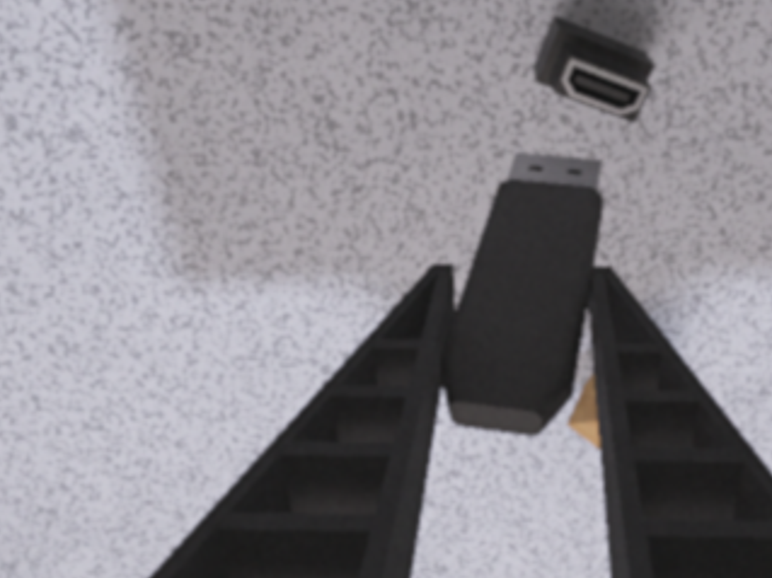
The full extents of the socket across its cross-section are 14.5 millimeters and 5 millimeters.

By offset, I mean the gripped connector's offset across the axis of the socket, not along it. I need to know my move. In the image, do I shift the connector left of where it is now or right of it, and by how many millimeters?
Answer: Right of it, 11.5 mm

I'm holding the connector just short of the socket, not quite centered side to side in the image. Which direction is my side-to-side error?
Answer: Leftward.

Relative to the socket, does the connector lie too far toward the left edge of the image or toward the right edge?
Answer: It lies too far toward the left edge.

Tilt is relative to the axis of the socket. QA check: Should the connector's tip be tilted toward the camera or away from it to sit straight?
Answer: The tip should be tilted 6.7° away from the camera.

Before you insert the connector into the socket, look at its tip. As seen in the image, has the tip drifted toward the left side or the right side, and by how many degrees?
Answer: The right side, 16.4 degrees

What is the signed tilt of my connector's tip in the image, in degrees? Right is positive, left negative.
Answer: 16.4°

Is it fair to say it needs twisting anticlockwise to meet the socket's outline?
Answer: No

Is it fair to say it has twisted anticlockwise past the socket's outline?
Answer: Yes
